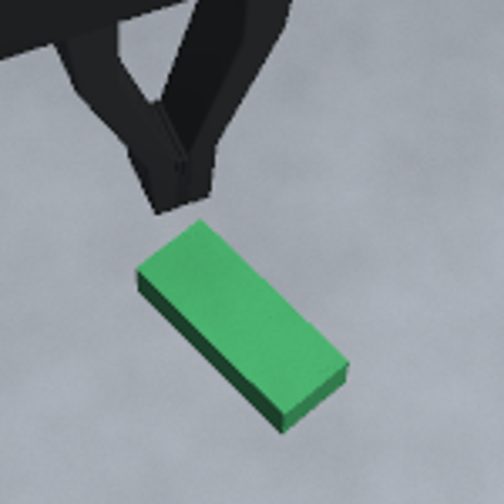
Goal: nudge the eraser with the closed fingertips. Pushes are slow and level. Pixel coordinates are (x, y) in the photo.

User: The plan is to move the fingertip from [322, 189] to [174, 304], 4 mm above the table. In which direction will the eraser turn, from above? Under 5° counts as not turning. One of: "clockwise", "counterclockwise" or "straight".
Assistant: counterclockwise
